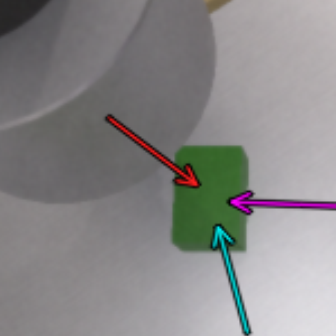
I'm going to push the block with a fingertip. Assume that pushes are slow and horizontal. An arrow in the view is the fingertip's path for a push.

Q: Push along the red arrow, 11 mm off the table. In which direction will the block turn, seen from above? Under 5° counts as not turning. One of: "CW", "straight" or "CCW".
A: CW
